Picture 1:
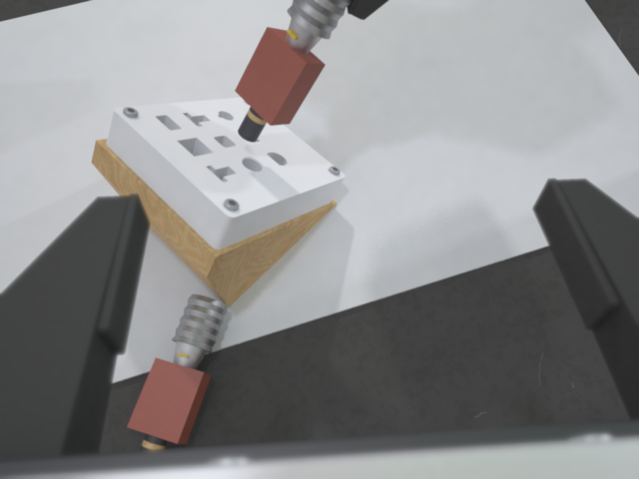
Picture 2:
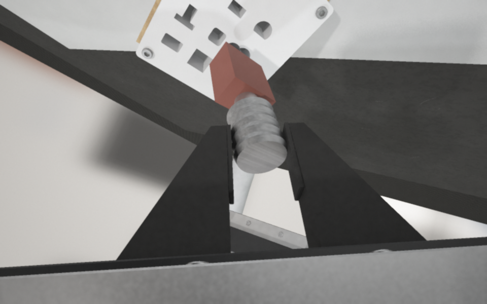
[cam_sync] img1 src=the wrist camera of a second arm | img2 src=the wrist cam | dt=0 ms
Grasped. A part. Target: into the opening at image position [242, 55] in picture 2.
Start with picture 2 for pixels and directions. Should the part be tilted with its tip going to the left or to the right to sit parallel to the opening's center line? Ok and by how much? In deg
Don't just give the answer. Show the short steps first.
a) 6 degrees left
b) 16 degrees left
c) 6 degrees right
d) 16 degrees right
Tip at (231, 50)
50 mm back along its center line: (247, 107)
If it were straight, that would be at (235, 107)
The difference has a component of 11.8 px to the right
At about 2.35 px/mm, that's 11.8 / 2.35 = 5.0 mm
Its back end leans asin(5.0 / 50) = 6° that way, so its tip points to the left
So: c
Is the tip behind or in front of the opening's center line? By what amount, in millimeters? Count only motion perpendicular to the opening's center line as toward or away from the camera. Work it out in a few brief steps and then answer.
Picture 2: tip at (231, 50), opening at (242, 55)
Picture 1: tip at (246, 135), opening at (252, 165)
Let g be the gap along the axis, d the offset away from picture 2's camera, and s the offset to the right in picture 2
s ≈ -5.7 mm
In picture 2 it looks -3.4 mm out along the axis: 0.47 g + 0.88 d + 0.03 s = -3.4
In picture 1 it looks 11.1 mm out along the axis: 0.87 g - 0.48 d + 0.1 s = 11.1
Solving: g = 8.8 mm, d = -8.4 mm
So: in front, 8.4 mm
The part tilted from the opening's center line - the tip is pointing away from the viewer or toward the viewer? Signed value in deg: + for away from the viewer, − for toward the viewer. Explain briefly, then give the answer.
Tip at (231, 50)
50 mm back along its center line: (247, 107)
If it were straight, that would be at (235, 107)
The difference has a component of 1.8 px away from the viewer
At about 1.86 px/mm, that's 1.8 / 1.86 = 1.0 mm
Its back end leans asin(1.0 / 50) = 1° that way, so its tip points toward the viewer
So: -1
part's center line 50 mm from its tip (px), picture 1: (301, 37)
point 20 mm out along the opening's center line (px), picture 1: (268, 127)
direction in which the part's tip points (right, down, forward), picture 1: [-0.52, 0.67, 0.53]
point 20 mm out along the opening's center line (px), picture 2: (244, 73)
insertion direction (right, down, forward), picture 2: [-0.07, -0.75, 0.66]
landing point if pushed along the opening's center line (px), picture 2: (231, 43)
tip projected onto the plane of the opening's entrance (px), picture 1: (240, 151)
